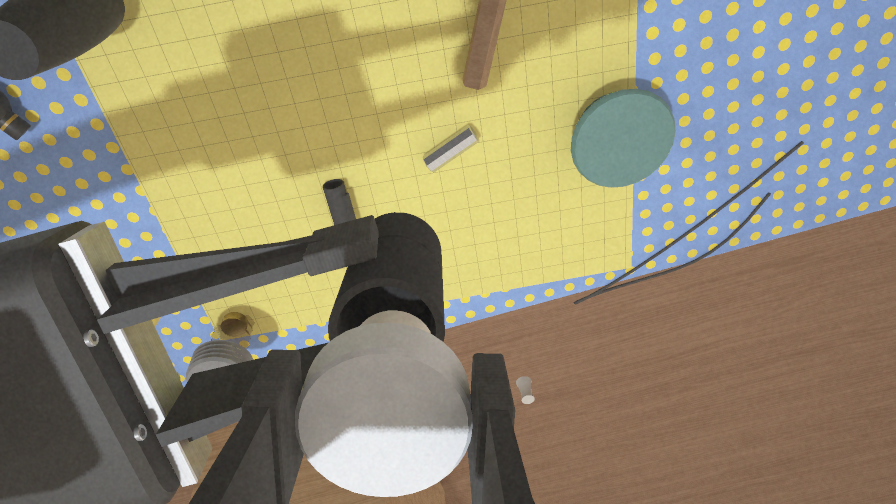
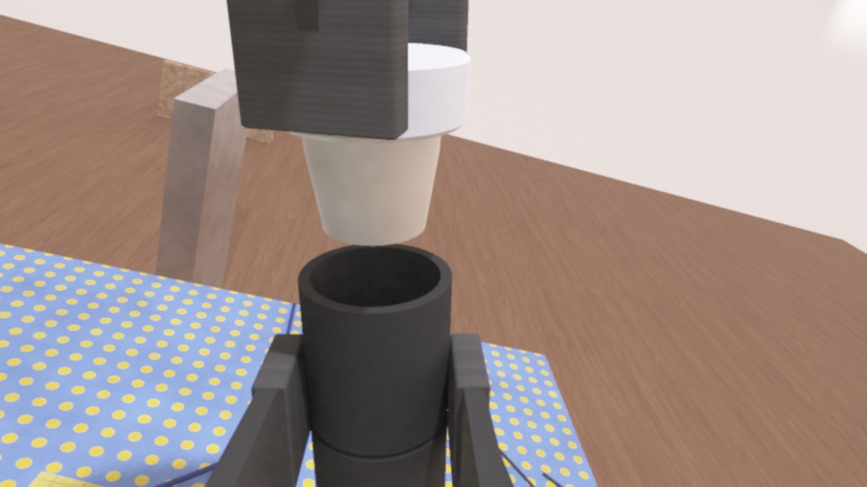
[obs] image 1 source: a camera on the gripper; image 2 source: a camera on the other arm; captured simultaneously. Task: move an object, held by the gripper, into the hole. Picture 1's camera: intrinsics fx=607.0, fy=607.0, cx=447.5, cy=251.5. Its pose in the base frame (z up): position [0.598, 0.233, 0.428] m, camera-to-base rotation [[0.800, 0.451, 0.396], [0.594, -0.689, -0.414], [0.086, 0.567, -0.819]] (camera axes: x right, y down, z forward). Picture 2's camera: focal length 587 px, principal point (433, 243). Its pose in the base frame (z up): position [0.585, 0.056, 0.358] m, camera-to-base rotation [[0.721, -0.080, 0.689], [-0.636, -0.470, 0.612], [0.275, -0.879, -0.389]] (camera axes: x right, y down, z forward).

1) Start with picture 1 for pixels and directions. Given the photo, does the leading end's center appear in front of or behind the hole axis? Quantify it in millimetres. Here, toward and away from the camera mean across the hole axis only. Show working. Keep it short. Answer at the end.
Picture 1: leading end at (393, 347), hole at (386, 331)
Picture 2: leading end at (374, 224), hole at (375, 274)
Let g be the gap along the axis, d the offset away from picture 1's camera, and s the offset to the right in picture 1
s ≈ 2.5 mm
In picture 1 it looks 3.7 mm out along the axis: 0.47 g + 0.88 d - 0.01 s = 3.7
In picture 2 it looks 10.4 mm out along the axis: 0.89 g - 0.21 d + 0.41 s = 10.4
Solving: g = 10.2 mm, d = -1.2 mm
=> in front, 1.2 mm
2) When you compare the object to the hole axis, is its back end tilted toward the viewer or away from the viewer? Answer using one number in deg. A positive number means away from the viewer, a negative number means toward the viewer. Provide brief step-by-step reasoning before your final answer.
Leading end at (393, 347)
30 mm back along its center line: (385, 414)
If it were straight, that would be at (385, 414)
The difference has a component of 0.0 px toward the viewer
At about 3.89 px/mm, that's 0.0 / 3.89 = 0.0 mm
Its back end leans asin(0.0 / 30) = 0° that way
=> 0
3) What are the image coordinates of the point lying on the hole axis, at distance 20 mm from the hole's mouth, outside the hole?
(380, 369)
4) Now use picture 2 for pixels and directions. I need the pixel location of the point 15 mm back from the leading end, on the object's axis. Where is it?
(372, 155)
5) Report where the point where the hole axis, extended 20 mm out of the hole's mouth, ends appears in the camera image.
(373, 185)
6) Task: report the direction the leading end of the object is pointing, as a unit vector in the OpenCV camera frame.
[-0.02, 0.91, 0.41]
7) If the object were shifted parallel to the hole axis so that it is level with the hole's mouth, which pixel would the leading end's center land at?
(375, 268)
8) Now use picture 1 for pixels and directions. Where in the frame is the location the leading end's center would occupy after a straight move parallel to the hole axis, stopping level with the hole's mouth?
(395, 329)
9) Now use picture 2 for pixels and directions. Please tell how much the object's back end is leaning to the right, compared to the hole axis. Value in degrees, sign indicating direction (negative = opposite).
0
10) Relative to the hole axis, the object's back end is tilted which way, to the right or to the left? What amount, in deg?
0°
